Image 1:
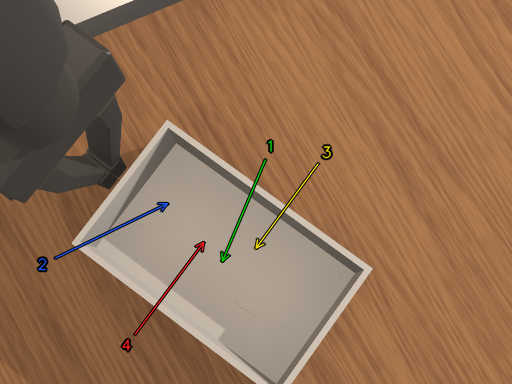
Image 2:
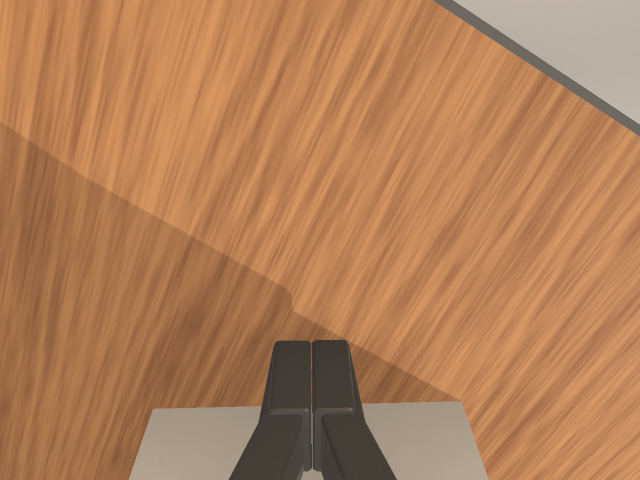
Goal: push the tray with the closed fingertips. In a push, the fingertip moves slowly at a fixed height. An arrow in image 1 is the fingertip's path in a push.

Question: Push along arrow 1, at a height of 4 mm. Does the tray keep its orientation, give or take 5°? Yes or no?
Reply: Yes
